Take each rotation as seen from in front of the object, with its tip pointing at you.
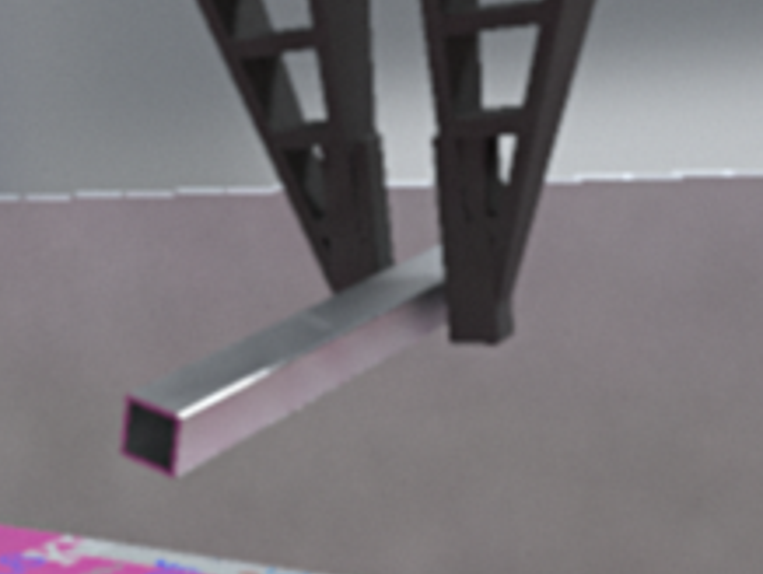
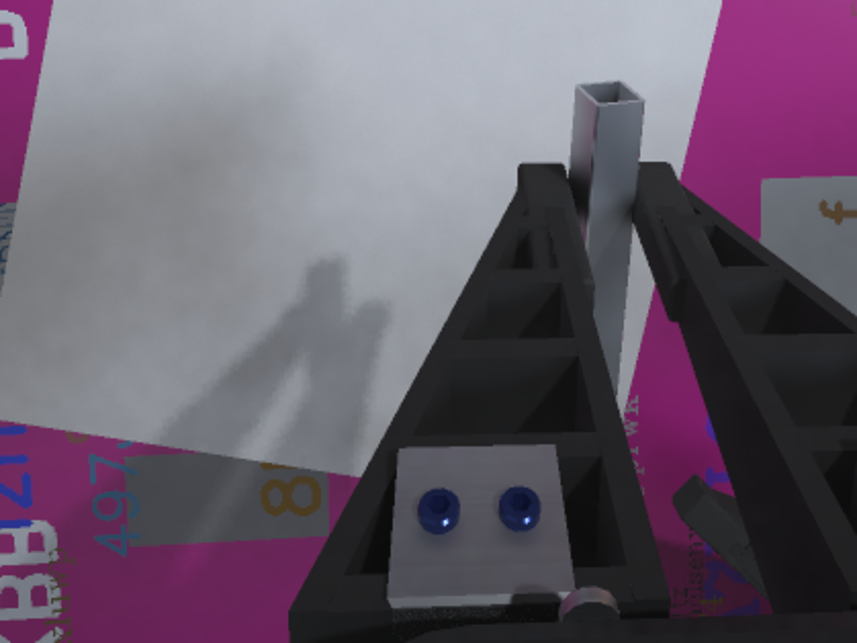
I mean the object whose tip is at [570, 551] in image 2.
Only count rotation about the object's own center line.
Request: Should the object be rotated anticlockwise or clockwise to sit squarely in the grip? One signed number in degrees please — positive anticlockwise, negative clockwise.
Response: 16
